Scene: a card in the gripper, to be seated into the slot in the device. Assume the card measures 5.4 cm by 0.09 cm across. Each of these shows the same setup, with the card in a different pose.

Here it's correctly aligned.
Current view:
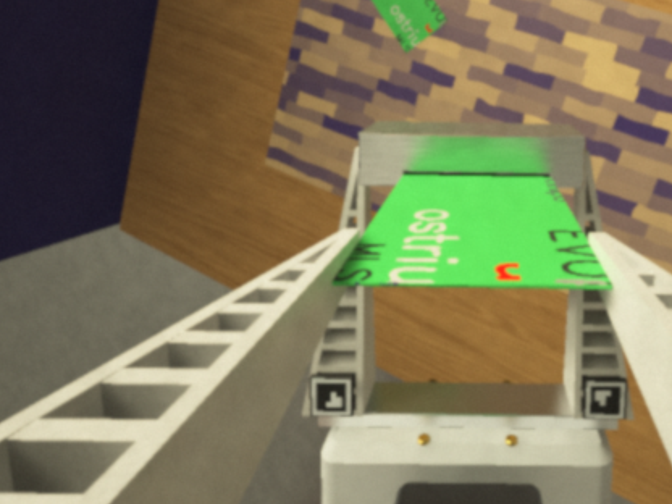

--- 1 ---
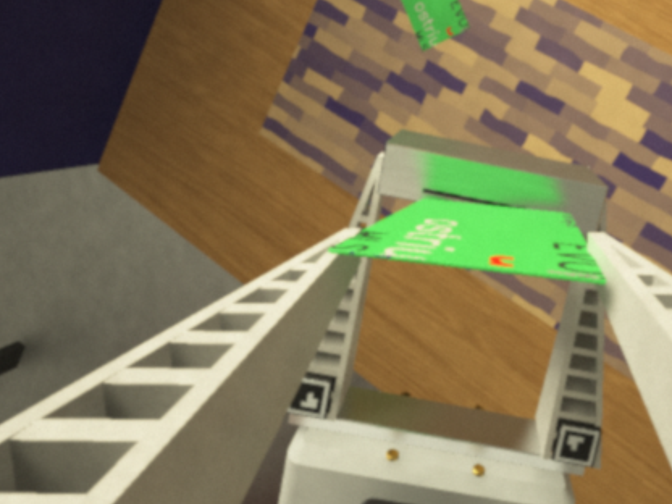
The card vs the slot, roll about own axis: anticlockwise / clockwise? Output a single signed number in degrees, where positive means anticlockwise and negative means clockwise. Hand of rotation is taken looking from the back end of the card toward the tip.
7.0
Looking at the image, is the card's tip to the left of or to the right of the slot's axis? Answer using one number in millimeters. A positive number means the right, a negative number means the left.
0
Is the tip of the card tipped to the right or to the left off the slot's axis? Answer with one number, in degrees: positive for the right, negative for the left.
4.8
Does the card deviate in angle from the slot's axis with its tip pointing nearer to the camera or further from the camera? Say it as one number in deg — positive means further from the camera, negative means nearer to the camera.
10.3
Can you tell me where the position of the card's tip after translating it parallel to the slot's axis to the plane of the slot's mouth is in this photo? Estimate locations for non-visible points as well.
(495, 204)

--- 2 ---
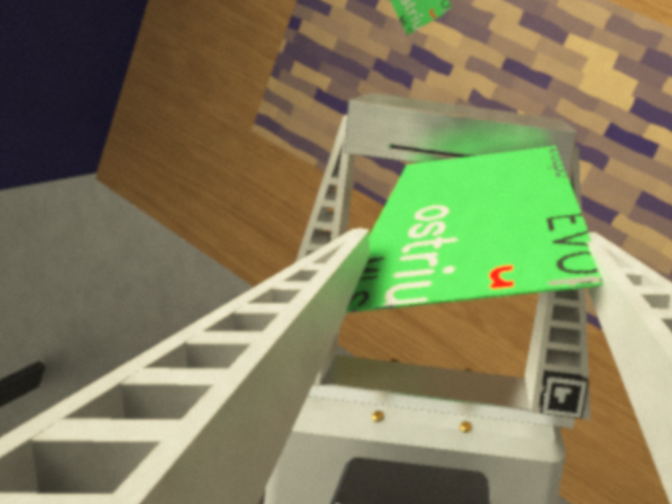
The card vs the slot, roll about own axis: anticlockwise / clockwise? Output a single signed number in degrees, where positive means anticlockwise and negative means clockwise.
15.9
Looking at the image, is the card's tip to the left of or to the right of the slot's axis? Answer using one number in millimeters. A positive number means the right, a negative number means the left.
6
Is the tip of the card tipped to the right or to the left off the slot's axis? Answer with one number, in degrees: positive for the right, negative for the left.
1.7
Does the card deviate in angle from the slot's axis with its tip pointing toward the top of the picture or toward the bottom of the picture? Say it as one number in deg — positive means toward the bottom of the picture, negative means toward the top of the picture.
-6.8
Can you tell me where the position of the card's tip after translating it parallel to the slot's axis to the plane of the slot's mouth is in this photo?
(480, 154)
